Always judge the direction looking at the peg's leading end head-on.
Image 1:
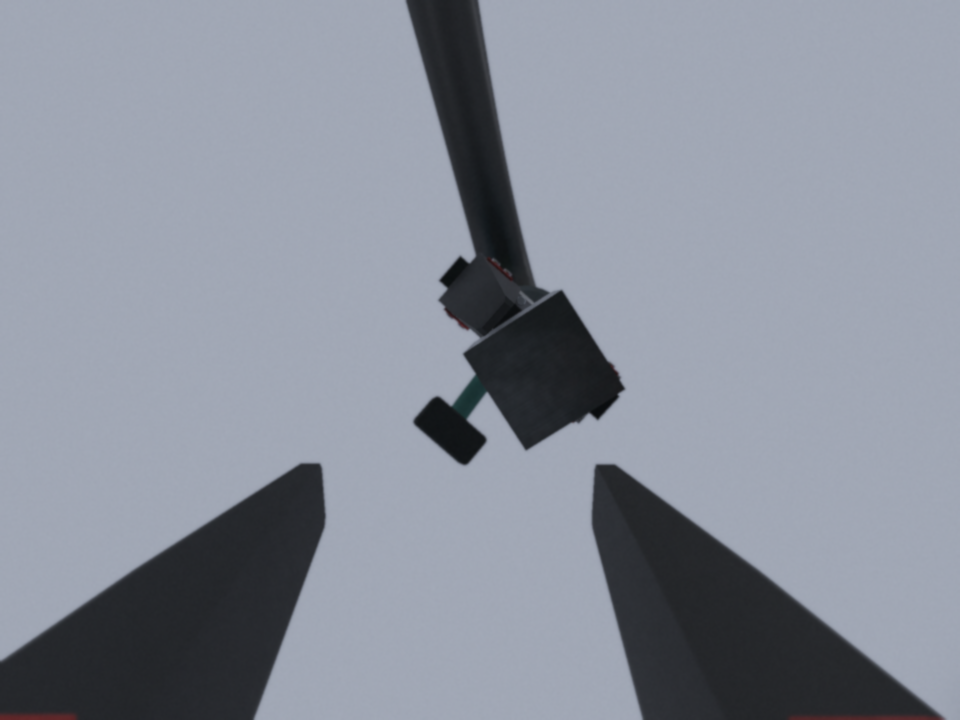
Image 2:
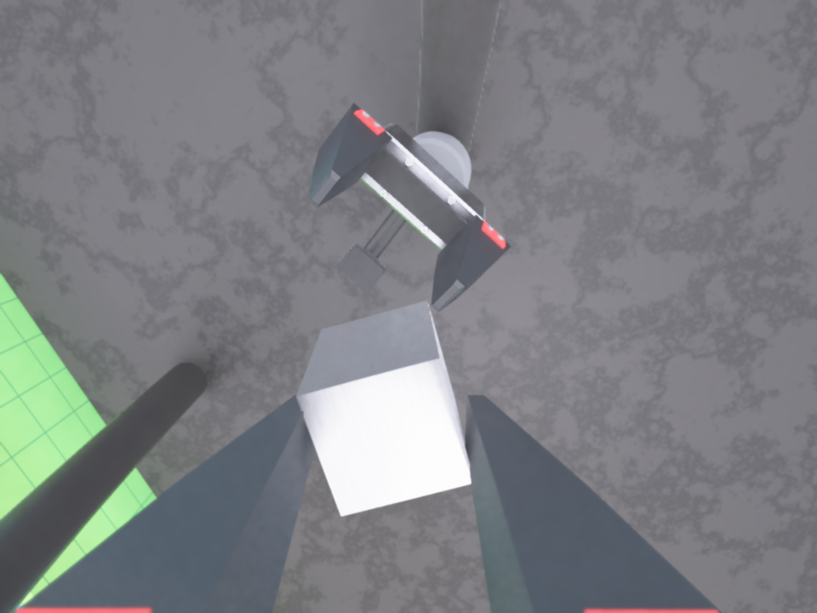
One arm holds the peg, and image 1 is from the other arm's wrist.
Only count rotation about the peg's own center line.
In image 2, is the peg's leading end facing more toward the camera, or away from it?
Away
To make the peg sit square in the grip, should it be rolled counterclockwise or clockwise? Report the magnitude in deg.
16° counterclockwise
